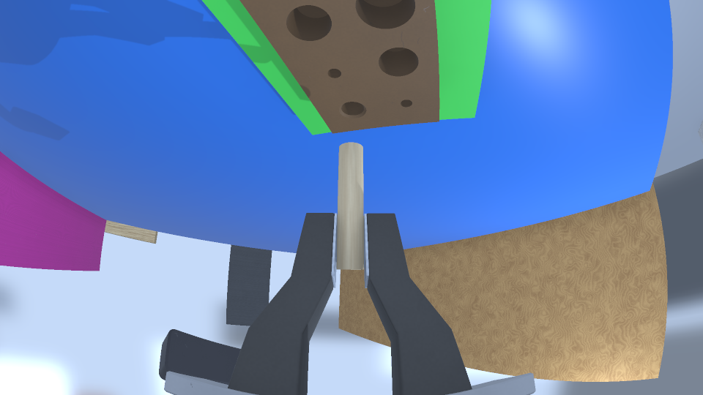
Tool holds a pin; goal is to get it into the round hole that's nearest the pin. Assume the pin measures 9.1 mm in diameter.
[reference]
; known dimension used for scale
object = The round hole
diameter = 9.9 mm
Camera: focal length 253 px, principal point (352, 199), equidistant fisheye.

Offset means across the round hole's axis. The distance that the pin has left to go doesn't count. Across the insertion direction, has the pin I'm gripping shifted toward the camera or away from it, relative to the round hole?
It has shifted toward the camera.

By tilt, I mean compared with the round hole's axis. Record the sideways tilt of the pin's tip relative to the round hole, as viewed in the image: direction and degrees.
Left, 2°

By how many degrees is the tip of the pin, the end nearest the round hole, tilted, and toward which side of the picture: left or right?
2° to the left

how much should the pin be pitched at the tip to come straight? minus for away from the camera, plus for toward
-2°
